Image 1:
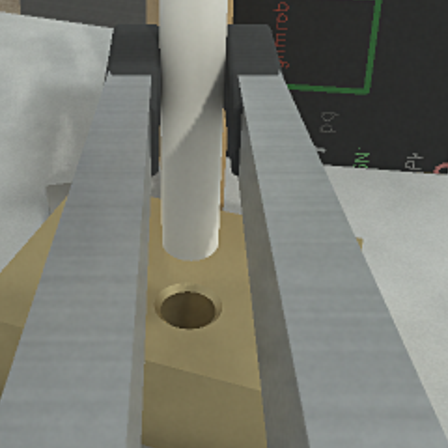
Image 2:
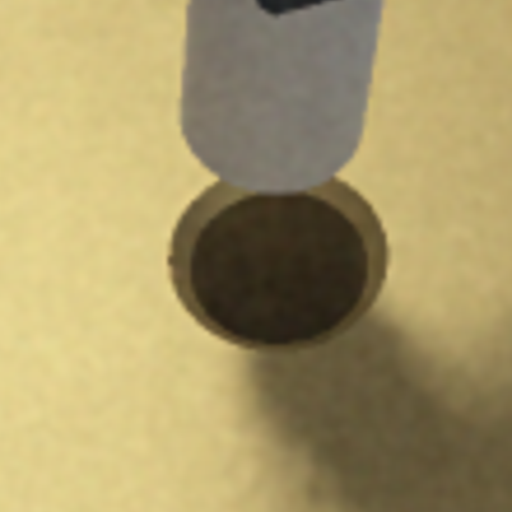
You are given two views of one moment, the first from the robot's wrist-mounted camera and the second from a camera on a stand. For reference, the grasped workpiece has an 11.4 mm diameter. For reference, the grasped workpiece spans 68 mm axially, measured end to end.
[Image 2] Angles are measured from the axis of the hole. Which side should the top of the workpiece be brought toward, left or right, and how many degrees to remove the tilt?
Left, 6°

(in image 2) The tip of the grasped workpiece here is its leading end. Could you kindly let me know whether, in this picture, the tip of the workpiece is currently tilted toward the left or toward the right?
The tip is tilted toward the left.

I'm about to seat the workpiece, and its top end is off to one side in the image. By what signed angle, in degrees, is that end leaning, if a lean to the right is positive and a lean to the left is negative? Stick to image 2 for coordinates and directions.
6°
